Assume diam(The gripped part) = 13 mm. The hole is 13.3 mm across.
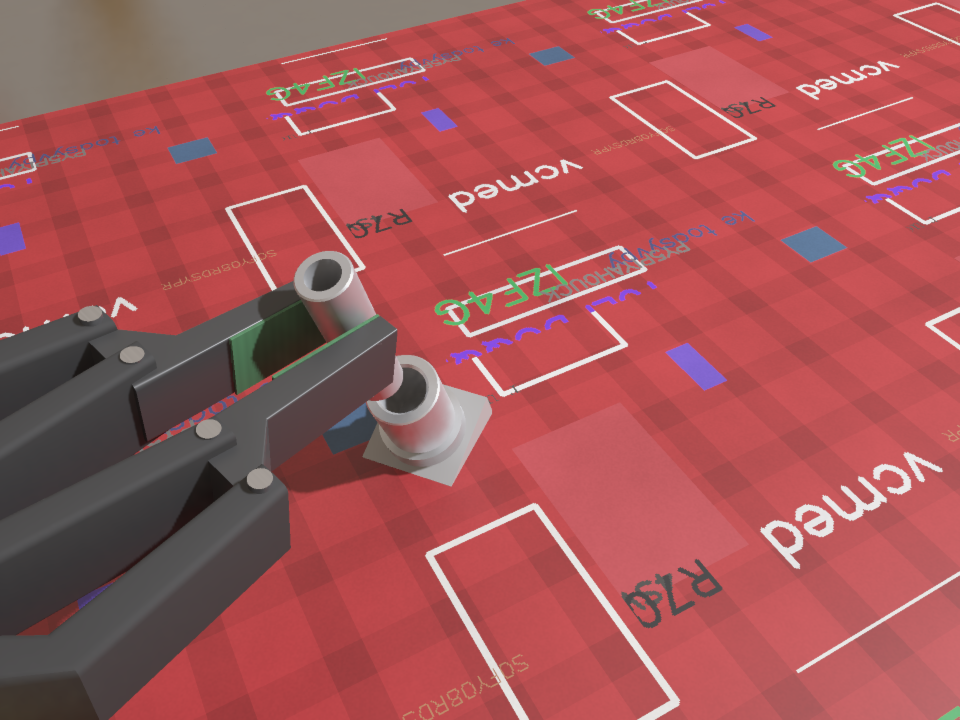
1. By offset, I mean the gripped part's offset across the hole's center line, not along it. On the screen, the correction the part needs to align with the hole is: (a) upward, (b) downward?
(a) upward

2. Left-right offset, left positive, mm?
3.6 mm

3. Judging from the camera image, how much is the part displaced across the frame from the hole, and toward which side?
3.6 mm toward the left

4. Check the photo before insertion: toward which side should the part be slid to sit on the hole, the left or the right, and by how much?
The right, 3.6 mm

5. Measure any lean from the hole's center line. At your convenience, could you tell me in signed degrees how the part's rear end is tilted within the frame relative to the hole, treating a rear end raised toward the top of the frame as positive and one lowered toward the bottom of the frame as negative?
+4.2°

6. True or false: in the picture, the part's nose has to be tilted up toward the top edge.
True

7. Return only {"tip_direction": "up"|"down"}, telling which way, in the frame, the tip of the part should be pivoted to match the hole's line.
{"tip_direction": "up"}
